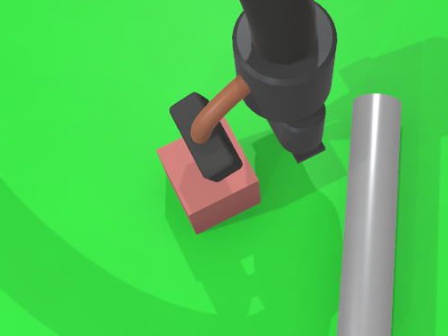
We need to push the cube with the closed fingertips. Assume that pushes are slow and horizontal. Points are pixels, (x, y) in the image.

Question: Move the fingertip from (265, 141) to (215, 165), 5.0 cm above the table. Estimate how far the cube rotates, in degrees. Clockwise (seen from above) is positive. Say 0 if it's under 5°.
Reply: 0
